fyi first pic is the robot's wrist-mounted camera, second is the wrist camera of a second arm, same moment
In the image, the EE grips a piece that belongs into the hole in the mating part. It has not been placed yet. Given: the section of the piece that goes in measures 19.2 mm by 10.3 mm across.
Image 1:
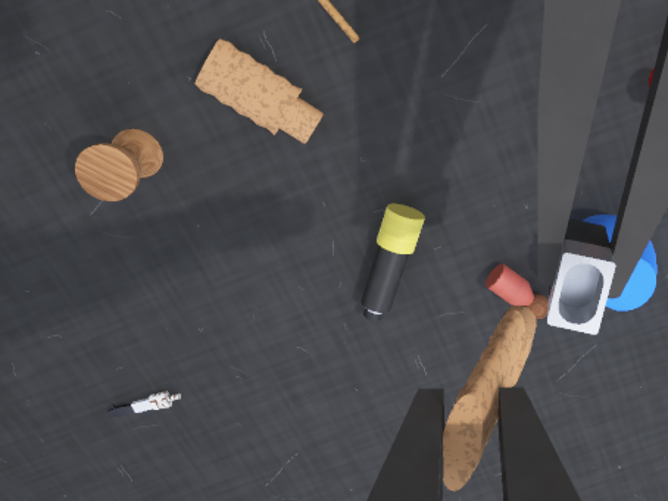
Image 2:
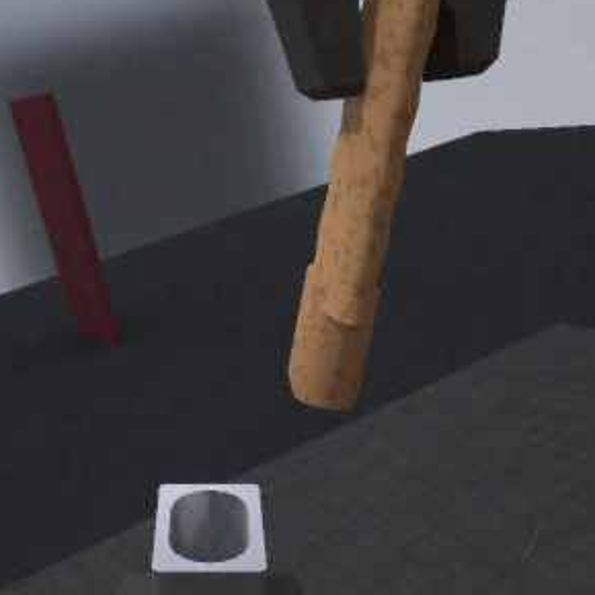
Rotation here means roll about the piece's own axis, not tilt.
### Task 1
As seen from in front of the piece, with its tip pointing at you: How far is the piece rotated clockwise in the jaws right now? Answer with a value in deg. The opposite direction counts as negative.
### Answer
-11
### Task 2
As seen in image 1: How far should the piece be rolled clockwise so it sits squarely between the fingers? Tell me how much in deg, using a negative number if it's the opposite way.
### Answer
-11
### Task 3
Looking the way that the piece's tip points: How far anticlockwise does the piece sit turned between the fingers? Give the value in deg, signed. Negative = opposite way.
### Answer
-11
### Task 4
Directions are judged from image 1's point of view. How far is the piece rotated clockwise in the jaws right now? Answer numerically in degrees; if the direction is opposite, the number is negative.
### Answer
11
